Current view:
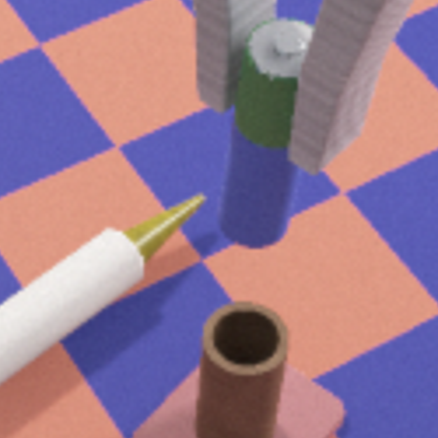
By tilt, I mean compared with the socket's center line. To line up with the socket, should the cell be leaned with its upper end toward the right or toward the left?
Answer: Its upper end should be leaned toward the left.
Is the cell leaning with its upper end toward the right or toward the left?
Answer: Its upper end is leaning toward the right.
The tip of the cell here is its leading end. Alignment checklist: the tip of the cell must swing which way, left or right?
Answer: right
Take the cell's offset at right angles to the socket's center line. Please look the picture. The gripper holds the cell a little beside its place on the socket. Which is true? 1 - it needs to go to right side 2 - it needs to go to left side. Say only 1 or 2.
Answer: 1
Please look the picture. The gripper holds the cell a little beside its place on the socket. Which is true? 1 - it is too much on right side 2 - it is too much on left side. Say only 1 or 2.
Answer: 2
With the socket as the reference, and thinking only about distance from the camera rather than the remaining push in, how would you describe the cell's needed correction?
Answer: Further from the camera
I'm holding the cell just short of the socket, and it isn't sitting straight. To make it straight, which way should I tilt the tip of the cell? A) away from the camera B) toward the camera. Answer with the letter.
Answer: B
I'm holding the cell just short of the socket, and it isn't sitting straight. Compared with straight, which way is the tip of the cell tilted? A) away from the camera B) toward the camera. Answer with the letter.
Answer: A
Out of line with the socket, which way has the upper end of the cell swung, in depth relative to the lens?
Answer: Toward the lens
